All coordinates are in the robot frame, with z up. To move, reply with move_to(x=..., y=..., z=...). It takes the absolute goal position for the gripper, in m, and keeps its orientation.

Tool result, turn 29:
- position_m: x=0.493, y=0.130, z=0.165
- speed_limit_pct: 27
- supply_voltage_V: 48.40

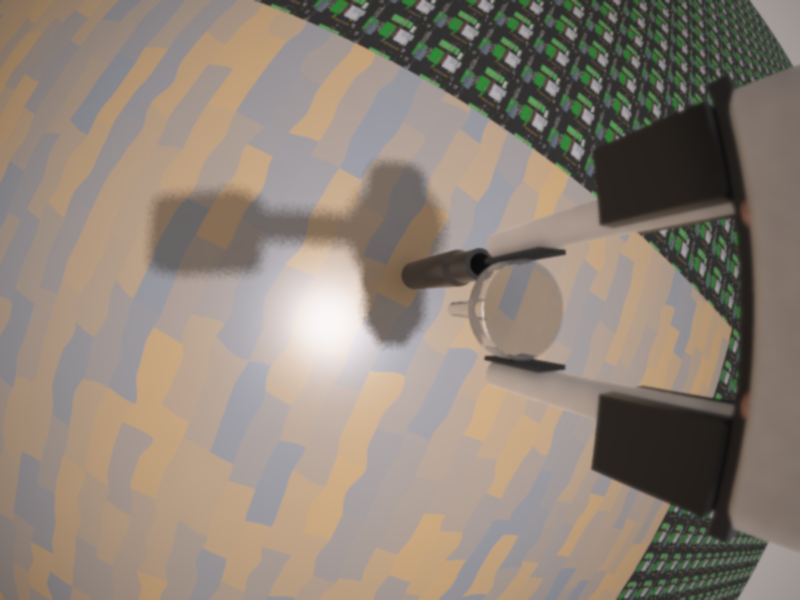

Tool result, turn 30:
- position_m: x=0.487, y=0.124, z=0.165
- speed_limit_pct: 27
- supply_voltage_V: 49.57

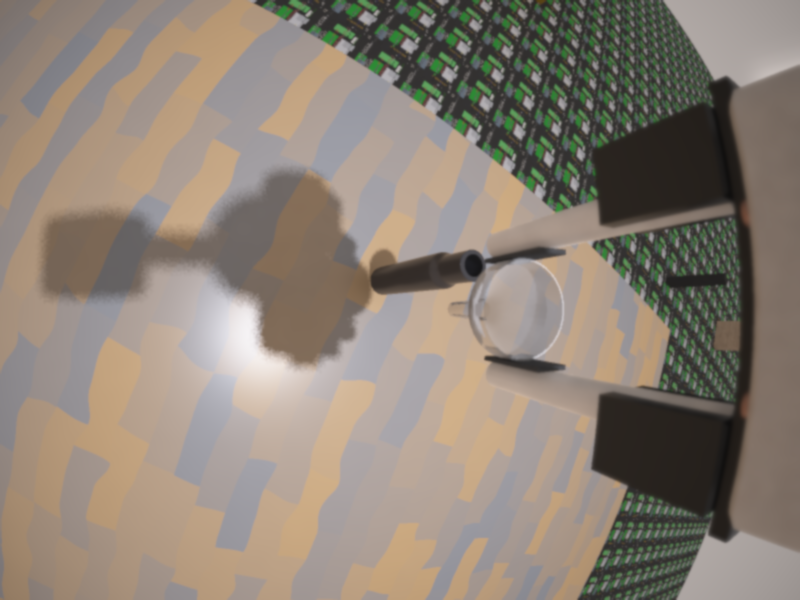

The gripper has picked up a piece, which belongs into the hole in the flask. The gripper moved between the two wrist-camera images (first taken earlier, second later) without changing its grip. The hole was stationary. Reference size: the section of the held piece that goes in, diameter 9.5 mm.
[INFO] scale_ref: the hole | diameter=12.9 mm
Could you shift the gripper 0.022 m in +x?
move_to(x=0.509, y=0.124, z=0.165)
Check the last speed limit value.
27%
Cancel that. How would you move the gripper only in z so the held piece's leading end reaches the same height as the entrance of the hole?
move_to(x=0.487, y=0.124, z=0.158)
